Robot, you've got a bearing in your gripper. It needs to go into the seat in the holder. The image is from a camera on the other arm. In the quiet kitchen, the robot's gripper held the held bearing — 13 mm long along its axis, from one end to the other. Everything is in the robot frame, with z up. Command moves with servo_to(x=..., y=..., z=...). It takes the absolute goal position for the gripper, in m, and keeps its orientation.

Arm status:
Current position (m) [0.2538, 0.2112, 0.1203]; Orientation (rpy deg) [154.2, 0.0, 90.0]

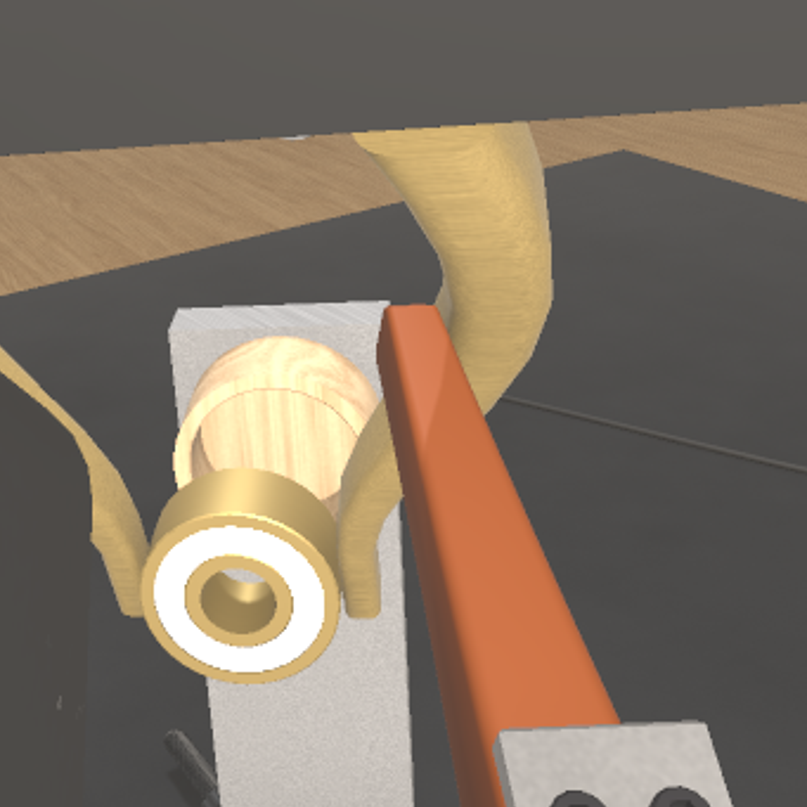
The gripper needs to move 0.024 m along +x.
servo_to(x=0.2778, y=0.2112, z=0.1203)
